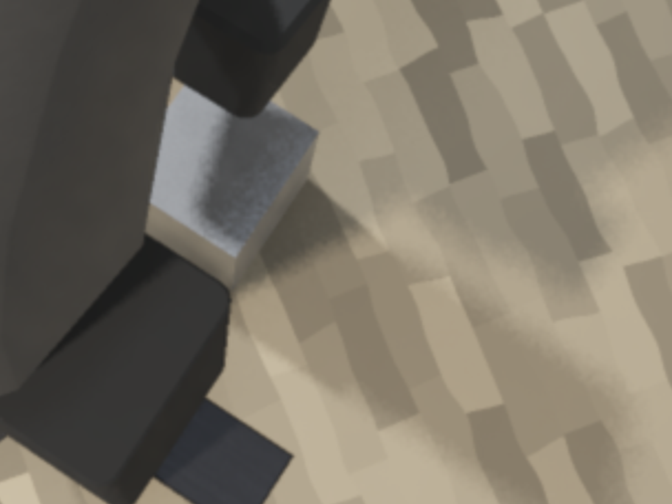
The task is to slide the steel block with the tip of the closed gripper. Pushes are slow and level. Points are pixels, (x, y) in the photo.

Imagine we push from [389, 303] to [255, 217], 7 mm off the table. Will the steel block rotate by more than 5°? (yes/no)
no

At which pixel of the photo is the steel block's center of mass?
[218, 179]

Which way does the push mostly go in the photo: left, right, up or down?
left
